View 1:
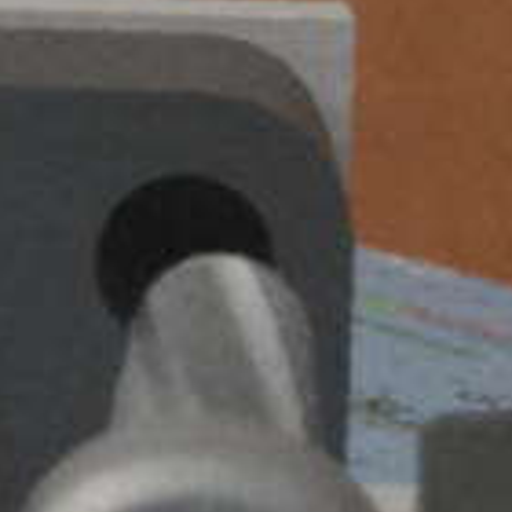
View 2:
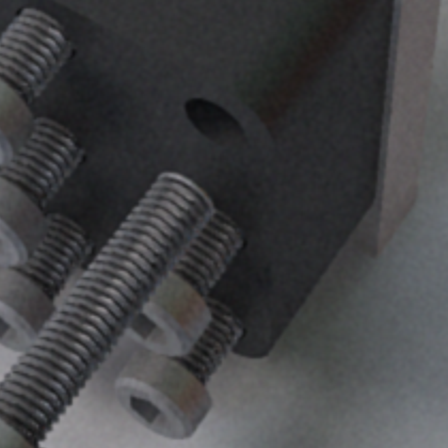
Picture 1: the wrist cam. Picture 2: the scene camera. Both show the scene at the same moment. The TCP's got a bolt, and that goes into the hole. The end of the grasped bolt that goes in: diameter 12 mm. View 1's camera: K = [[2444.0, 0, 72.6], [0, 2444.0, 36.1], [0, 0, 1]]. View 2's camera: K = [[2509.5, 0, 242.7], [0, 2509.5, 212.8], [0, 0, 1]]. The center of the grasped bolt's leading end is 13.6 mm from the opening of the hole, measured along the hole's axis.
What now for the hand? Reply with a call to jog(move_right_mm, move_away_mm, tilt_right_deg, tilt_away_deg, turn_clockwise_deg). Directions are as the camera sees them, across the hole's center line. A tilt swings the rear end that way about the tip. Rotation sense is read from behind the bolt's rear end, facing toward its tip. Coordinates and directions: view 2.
jog(-3.3, -1.3, 1, 0, 0)
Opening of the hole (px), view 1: (184, 263)
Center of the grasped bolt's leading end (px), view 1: (220, 339)
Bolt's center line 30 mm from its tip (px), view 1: (212, 460)
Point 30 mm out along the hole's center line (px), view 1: (176, 361)
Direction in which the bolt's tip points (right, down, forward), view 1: [0.08, -0.10, 0.99]
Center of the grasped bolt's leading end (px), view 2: (187, 194)
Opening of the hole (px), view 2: (215, 123)
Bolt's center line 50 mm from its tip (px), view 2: (20, 412)
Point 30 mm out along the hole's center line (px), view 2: (121, 250)
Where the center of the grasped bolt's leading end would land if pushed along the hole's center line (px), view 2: (229, 137)
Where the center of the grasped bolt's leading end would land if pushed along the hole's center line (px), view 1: (221, 296)
